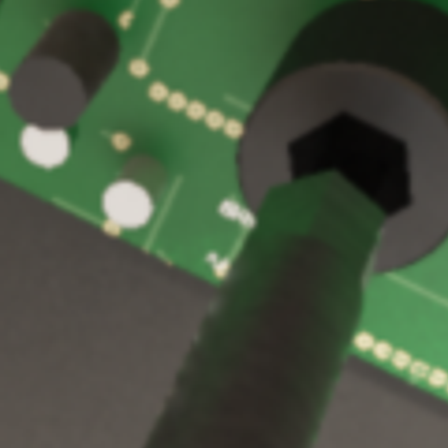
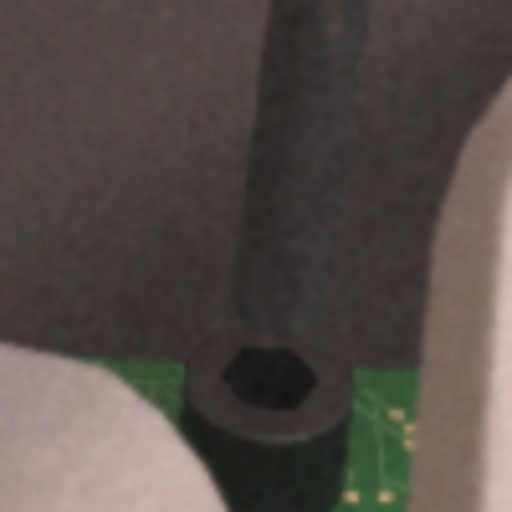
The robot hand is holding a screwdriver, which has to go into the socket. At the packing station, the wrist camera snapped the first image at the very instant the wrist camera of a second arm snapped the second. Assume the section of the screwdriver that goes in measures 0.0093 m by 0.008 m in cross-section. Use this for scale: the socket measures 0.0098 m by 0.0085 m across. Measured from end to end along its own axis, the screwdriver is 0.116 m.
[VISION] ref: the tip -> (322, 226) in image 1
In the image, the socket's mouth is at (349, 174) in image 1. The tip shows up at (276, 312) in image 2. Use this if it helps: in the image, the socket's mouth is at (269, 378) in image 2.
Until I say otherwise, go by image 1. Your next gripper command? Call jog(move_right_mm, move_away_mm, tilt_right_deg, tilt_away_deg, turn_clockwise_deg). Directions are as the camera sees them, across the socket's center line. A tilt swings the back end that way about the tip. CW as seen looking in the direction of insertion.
jog(0.1, 0.0, -2, 2, -17)
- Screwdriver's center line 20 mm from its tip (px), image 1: (260, 374)
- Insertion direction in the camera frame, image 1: [0.38, -0.57, 0.73]
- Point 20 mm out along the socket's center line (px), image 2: (287, 210)
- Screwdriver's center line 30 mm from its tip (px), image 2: (314, 45)
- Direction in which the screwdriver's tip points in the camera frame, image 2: [-0.11, 0.92, 0.38]
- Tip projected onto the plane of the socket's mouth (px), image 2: (269, 377)
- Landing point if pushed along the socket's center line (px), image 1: (349, 173)
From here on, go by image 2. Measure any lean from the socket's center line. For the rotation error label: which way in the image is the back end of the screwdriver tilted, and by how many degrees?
Right, 1.6°
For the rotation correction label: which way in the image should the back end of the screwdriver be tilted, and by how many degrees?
Left, 1.6°
